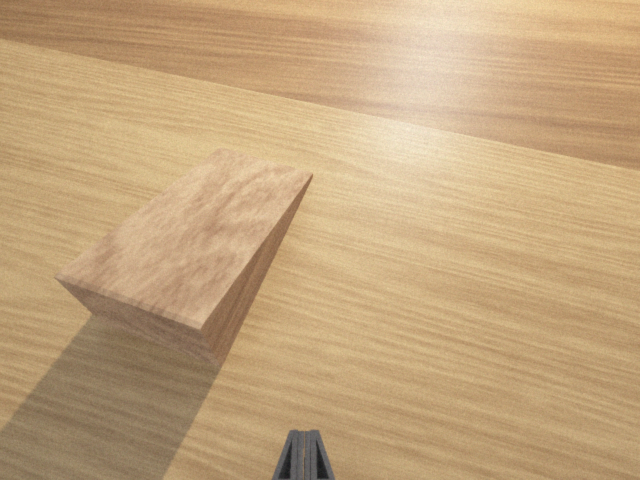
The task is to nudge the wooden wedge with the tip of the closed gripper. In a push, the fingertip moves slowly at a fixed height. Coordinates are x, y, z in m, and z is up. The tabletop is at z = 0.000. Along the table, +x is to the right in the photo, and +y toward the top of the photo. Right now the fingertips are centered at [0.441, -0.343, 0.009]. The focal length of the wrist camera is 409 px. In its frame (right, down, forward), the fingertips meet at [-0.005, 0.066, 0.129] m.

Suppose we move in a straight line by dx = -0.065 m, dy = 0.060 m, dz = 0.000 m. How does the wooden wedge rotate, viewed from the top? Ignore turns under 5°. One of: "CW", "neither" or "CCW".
CW
